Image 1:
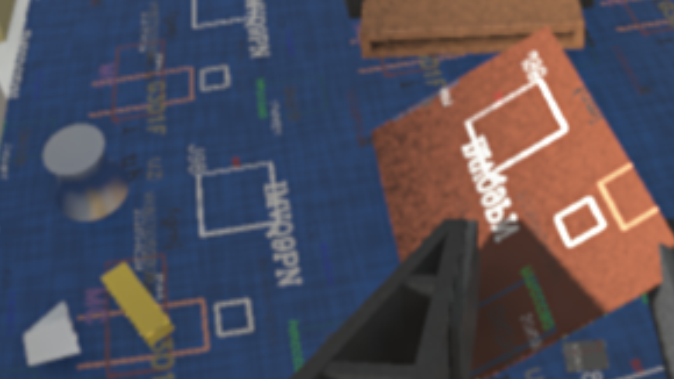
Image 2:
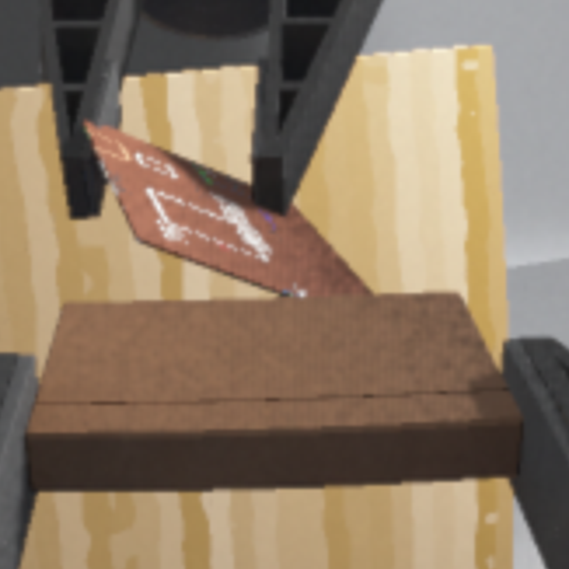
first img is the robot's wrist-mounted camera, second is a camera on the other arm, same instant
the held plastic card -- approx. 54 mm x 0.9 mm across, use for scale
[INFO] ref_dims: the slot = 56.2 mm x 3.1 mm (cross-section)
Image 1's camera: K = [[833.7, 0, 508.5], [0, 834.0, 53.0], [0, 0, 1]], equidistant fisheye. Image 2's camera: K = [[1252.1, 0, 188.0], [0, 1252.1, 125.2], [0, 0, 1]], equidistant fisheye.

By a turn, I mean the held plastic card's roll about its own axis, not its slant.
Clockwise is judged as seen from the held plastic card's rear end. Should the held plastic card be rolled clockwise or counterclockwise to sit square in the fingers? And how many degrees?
clockwise, 27°

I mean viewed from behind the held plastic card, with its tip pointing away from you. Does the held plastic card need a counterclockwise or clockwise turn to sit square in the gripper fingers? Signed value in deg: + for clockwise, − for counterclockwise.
+27

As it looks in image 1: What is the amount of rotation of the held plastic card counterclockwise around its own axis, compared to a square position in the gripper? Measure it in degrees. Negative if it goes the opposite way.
+27

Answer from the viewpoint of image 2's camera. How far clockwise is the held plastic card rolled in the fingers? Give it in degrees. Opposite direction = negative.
+27
